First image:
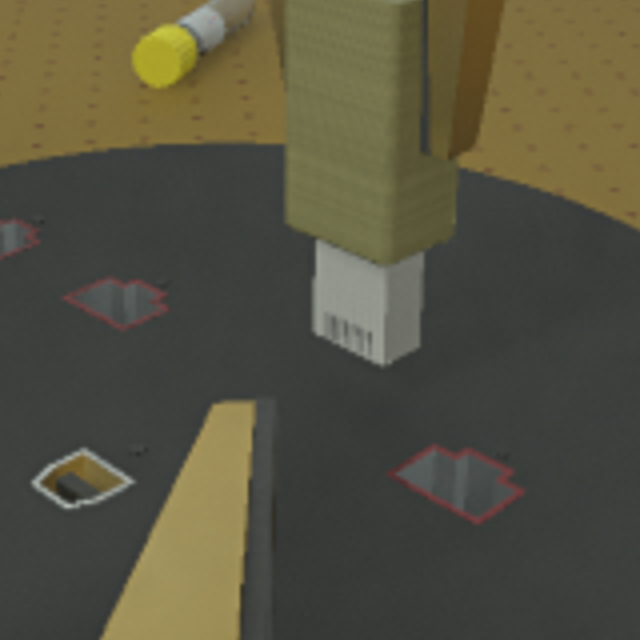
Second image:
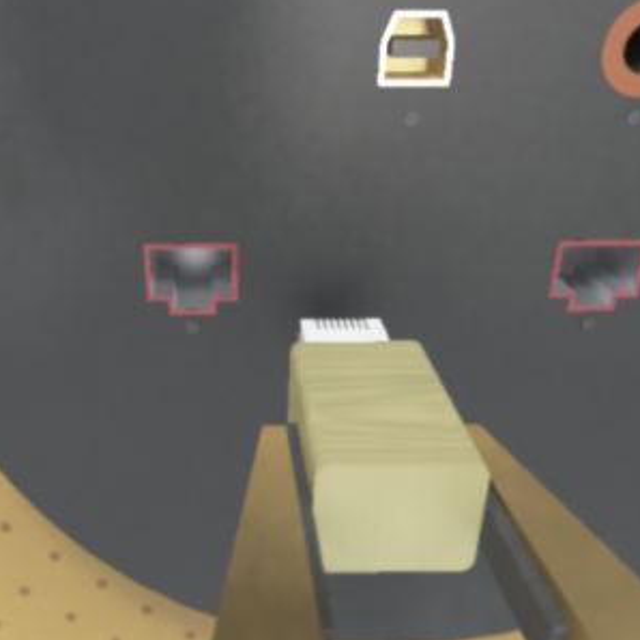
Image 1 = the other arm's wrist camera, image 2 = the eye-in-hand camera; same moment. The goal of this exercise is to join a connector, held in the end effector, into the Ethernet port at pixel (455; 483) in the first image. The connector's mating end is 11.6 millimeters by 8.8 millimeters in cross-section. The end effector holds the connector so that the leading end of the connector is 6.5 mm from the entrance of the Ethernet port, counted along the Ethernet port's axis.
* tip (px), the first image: [366, 341]
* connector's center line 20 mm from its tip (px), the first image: [370, 193]
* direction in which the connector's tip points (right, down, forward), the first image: [-0.01, 0.84, 0.54]
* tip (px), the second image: [338, 339]
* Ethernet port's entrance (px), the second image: [191, 272]
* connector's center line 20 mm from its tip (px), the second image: [358, 401]
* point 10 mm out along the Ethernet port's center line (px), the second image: [189, 295]
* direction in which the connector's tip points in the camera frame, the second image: [-0.02, -0.49, 0.87]
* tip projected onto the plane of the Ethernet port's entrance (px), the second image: [333, 323]
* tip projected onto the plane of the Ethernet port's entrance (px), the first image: [365, 385]
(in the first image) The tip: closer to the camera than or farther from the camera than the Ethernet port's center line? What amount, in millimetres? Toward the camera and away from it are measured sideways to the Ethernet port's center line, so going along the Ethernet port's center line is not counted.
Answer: 20.4 mm farther
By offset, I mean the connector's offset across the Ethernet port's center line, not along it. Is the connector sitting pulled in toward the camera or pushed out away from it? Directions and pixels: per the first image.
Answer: Pushed out away from the camera, 20.4 mm.
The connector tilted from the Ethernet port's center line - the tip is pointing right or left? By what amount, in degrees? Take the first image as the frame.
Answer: 0 degrees
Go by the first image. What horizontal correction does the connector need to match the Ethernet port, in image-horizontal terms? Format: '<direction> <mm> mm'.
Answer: right 11.5 mm
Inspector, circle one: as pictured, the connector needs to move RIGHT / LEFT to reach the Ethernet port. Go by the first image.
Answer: Right
